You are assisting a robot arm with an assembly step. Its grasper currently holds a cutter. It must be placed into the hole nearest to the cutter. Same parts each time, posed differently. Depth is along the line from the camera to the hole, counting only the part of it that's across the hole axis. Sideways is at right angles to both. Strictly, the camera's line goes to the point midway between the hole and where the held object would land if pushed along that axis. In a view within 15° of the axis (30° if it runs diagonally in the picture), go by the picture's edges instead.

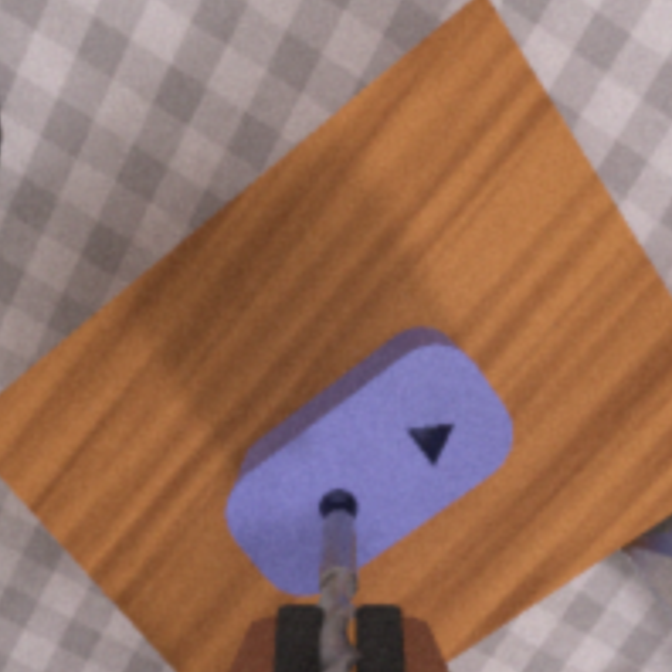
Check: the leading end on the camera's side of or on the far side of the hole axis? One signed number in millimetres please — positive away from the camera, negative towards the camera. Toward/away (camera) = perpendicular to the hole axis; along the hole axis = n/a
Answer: 0.0
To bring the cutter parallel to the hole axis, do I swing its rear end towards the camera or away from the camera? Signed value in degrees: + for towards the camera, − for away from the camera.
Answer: 0

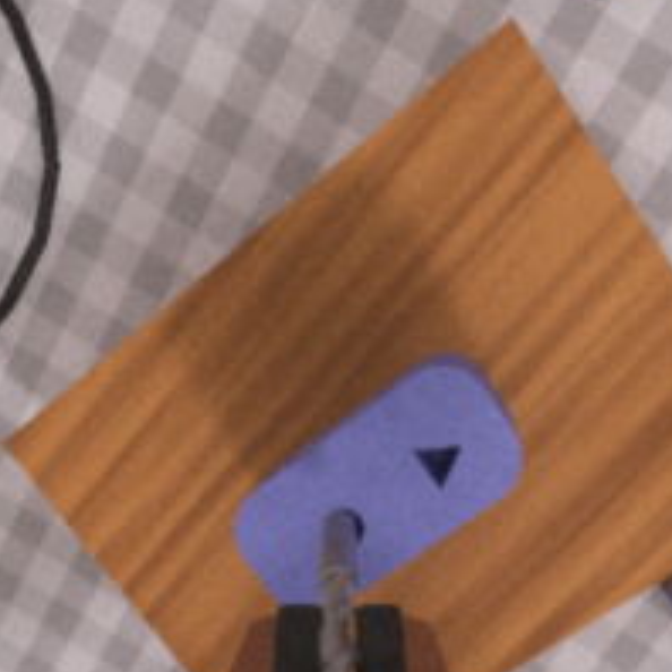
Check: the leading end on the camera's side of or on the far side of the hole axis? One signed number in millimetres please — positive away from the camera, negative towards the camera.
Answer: -2.3

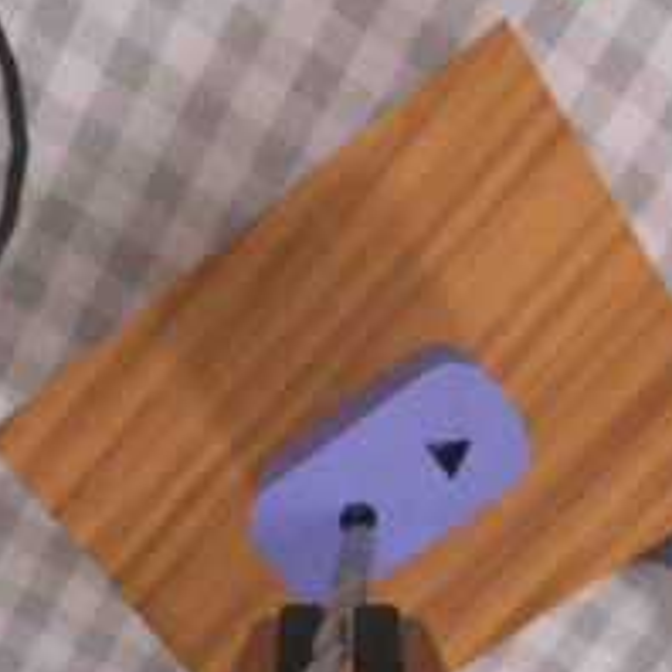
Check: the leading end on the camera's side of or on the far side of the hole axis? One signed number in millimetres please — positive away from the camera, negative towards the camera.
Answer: -0.5
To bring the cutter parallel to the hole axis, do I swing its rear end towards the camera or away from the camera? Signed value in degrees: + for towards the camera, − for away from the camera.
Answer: -4

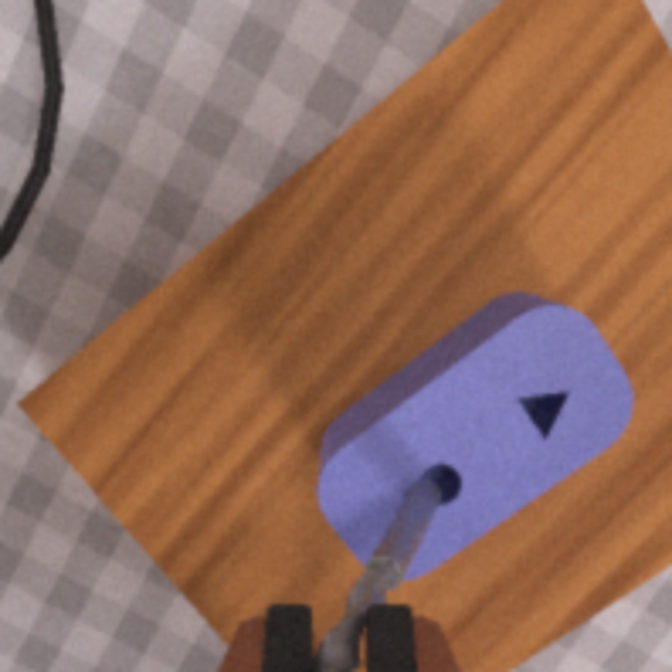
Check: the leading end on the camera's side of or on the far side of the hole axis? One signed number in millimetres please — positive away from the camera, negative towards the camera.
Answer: 0.4
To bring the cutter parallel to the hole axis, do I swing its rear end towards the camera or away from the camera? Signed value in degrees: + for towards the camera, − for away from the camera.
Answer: 2
